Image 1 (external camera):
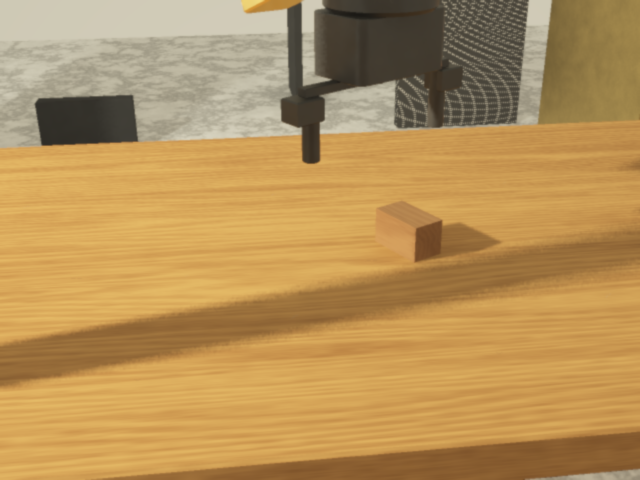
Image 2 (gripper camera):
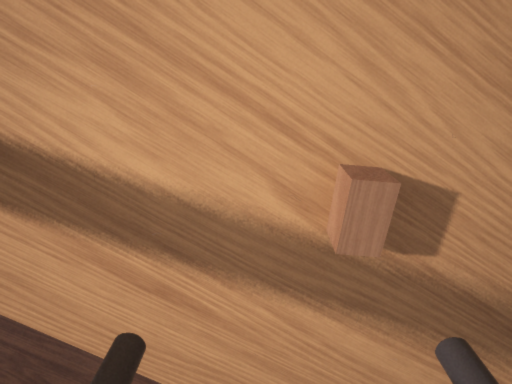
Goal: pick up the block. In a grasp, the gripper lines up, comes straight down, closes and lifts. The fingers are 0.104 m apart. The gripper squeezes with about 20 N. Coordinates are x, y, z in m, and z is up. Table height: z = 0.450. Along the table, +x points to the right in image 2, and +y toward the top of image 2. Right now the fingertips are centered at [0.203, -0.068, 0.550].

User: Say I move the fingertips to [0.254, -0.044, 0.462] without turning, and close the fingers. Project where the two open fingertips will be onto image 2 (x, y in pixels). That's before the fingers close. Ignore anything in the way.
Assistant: [277, 194] and [451, 194]

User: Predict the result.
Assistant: It's held firmly, and lifts cleanly.

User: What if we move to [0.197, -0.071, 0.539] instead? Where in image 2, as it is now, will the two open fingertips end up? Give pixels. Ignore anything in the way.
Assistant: [143, 326] and [403, 330]

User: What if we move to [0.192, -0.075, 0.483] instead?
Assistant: [171, 254] and [350, 256]

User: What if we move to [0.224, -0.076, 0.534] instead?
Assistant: [211, 326] and [459, 329]

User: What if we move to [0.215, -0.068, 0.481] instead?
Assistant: [209, 243] and [391, 244]

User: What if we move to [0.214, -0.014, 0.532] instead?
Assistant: [173, 187] and [472, 189]

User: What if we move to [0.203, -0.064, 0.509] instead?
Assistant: [175, 266] and [390, 268]
